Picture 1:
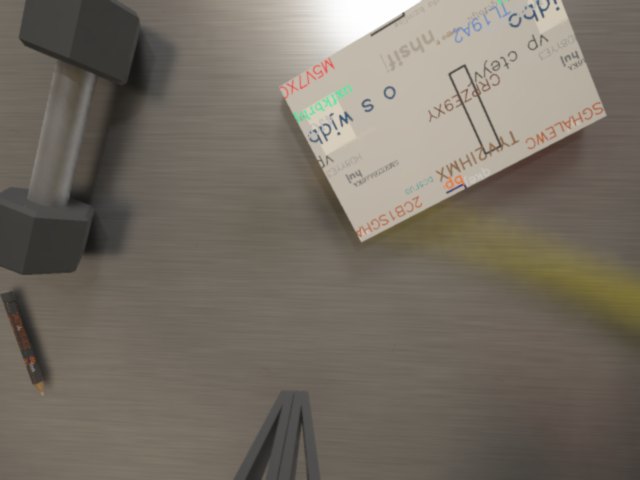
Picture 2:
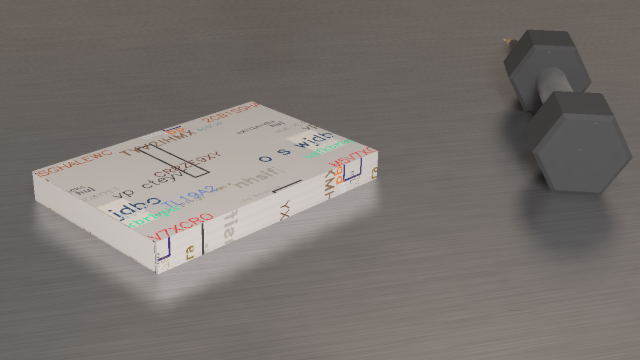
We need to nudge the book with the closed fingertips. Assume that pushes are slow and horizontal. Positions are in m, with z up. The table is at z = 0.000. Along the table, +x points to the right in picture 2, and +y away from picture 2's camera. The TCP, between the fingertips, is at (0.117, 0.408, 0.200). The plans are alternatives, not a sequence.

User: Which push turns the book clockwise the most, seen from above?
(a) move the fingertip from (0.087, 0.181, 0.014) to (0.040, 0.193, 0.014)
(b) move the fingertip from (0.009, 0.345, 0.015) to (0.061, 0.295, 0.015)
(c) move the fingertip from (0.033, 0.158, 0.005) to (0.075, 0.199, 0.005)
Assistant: (a)

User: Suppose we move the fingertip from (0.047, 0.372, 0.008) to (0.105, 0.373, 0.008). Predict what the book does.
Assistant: It slides, and turns clockwise by about 15° (seen from above).

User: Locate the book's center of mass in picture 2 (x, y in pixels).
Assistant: (211, 174)

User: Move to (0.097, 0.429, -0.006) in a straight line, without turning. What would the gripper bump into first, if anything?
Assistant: The table

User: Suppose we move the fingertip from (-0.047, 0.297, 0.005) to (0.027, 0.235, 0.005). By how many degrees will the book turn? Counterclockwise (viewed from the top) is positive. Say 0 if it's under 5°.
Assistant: 27

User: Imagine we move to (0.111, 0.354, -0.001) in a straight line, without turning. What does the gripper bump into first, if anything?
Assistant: The book

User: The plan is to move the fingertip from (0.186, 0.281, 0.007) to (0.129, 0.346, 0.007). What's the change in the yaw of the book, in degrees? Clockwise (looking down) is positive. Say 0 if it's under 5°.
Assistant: -28

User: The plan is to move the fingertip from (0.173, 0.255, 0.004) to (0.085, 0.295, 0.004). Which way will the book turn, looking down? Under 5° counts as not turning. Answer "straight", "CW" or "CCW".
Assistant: CCW

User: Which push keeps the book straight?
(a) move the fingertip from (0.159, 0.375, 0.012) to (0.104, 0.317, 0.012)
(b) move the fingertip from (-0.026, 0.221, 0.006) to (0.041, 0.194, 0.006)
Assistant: (a)

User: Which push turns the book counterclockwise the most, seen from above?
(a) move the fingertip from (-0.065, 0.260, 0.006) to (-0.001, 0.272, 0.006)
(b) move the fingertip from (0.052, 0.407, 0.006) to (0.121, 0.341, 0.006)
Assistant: (a)

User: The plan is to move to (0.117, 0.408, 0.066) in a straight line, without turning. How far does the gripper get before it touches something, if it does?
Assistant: All the way

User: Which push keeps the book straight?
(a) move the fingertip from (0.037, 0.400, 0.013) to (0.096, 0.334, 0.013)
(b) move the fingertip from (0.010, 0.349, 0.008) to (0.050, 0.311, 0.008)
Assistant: (b)
